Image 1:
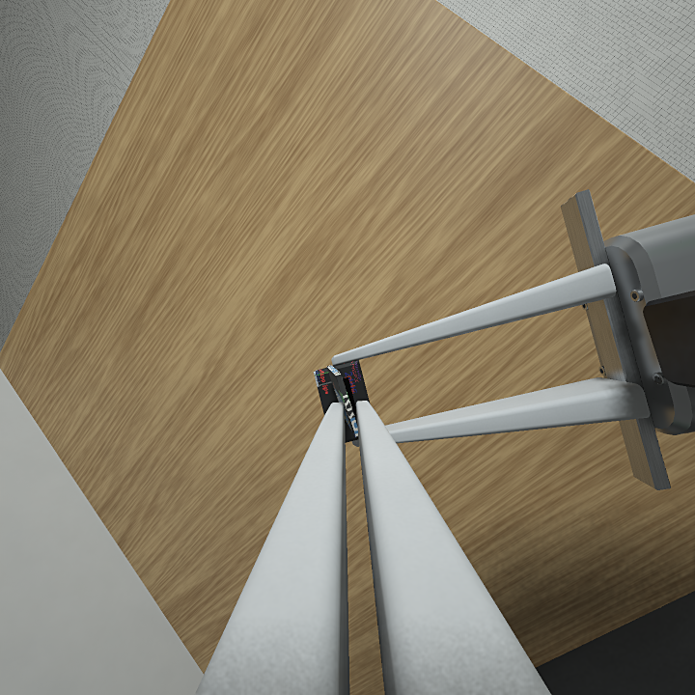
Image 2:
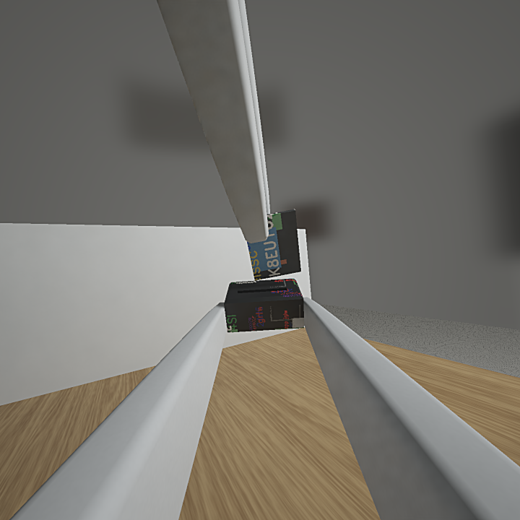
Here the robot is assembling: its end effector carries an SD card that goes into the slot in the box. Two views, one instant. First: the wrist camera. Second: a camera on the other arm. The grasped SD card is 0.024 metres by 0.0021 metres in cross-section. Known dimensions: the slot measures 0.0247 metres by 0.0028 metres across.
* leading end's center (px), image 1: (336, 389)
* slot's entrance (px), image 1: (351, 402)
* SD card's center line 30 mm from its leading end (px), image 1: (347, 404)
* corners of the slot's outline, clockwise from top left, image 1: (342, 378), (348, 377), (361, 427), (355, 428)
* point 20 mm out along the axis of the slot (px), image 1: (352, 410)
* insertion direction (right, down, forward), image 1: [0.00, 0.02, 1.00]
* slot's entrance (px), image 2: (262, 290)
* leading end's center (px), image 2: (277, 275)
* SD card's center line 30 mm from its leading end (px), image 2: (269, 218)
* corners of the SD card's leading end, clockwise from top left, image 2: (254, 278), (300, 270), (301, 271), (254, 280)
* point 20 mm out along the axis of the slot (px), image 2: (259, 251)
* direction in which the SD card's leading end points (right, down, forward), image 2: [0.16, 0.88, 0.44]
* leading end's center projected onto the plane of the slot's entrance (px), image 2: (278, 285)
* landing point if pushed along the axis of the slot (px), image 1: (337, 388)
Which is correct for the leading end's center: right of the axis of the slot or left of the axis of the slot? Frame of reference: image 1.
left
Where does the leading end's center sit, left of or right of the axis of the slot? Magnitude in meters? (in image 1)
left, 0.007 m
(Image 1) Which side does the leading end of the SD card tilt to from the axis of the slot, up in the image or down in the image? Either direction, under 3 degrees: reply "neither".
up
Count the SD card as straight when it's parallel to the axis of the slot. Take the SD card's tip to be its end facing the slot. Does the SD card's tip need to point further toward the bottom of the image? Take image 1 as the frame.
Yes
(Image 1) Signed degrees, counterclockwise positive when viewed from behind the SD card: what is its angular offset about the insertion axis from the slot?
+4
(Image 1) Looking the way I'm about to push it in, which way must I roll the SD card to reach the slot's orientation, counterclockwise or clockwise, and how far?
Clockwise, 4°.
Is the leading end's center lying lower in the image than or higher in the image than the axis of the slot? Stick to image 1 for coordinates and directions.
higher
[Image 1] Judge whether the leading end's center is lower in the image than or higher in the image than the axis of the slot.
higher
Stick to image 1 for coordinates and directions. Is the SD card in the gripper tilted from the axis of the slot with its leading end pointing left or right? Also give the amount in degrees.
left, 9 degrees
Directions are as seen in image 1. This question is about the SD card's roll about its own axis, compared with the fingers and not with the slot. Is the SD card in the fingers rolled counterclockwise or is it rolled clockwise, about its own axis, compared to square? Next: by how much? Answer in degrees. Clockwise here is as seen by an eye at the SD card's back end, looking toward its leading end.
counterclockwise, 14 degrees
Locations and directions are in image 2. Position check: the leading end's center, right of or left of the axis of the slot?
right
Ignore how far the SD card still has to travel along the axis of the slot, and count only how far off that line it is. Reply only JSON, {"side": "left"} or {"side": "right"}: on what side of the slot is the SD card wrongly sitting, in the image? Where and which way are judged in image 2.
{"side": "right"}
